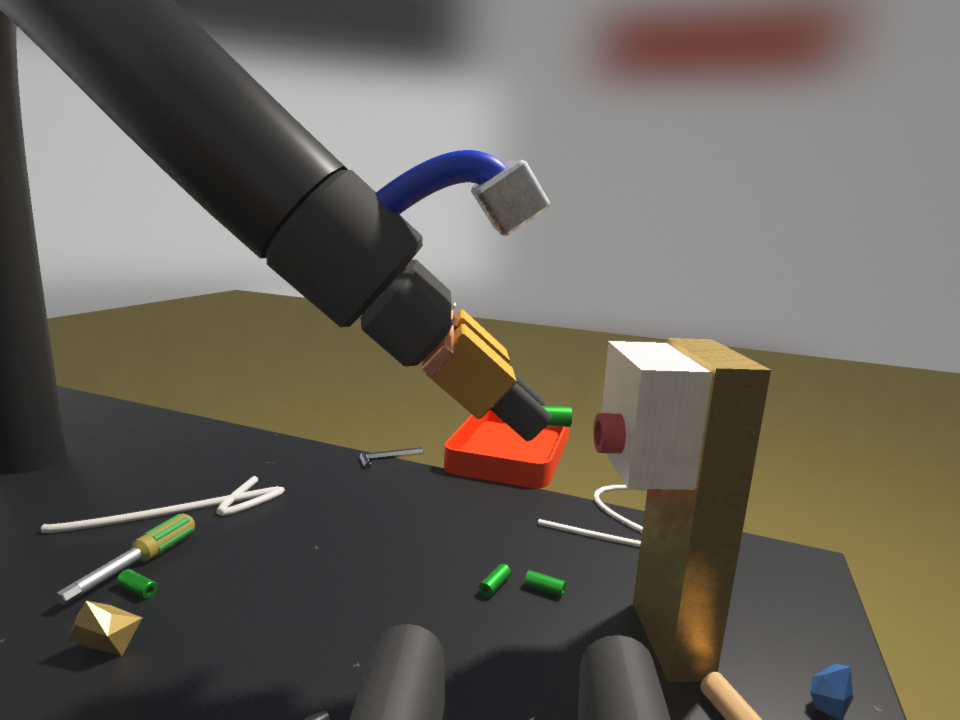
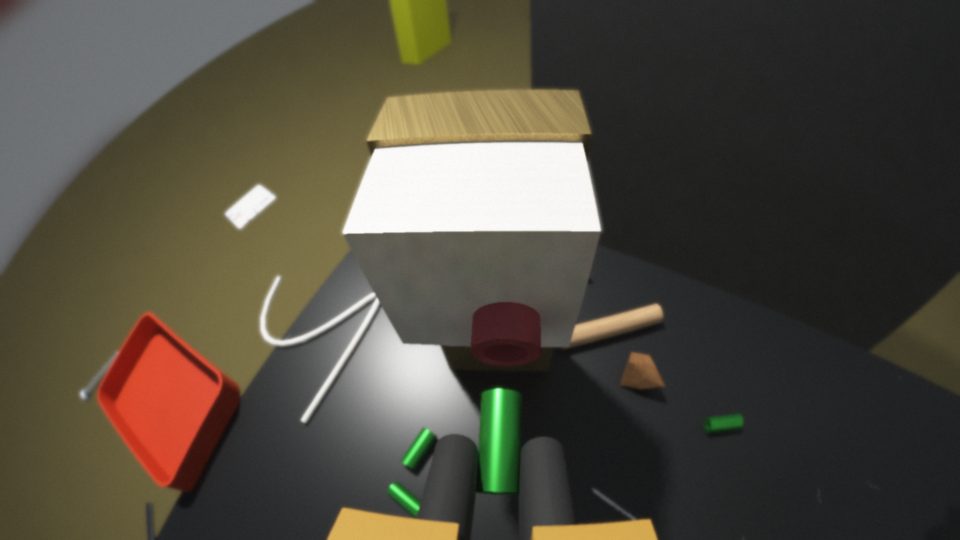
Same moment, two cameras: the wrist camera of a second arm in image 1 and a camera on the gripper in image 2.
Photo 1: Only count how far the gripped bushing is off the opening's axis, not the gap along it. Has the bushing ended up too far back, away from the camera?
No

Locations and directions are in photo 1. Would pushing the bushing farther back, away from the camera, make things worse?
No

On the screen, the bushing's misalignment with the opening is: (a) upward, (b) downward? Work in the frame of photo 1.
(a) upward

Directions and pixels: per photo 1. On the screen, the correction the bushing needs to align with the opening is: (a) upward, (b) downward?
(b) downward
